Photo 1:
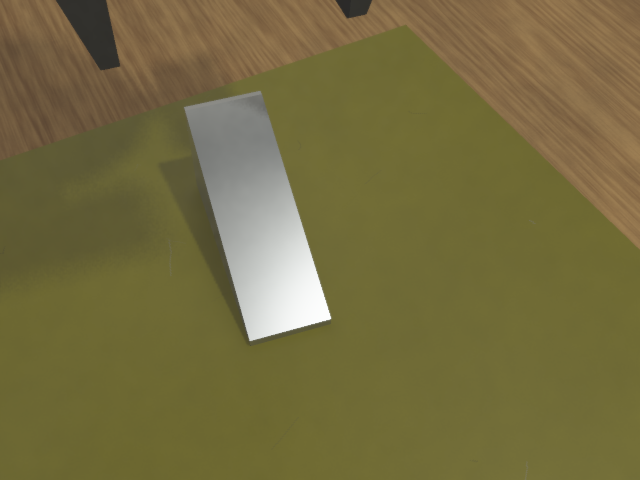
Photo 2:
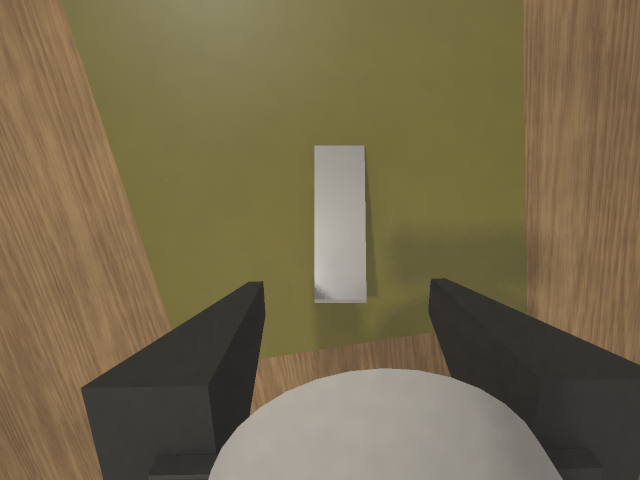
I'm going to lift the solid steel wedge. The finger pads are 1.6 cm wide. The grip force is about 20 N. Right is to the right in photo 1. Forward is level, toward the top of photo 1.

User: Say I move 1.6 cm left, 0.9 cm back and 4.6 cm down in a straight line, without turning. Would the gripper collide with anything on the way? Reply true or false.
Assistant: false
